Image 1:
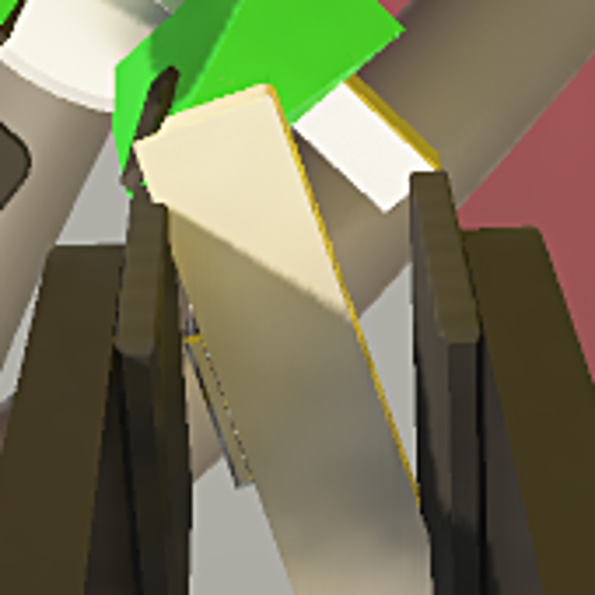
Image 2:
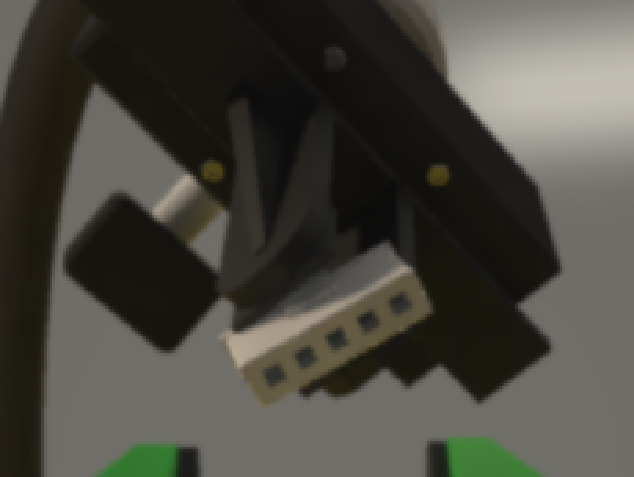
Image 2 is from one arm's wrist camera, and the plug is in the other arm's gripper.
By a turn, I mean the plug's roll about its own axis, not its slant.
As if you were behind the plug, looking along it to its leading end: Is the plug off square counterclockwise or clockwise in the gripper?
Counterclockwise
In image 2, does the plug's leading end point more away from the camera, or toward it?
Toward
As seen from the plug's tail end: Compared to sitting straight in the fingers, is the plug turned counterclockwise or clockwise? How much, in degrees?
17° counterclockwise
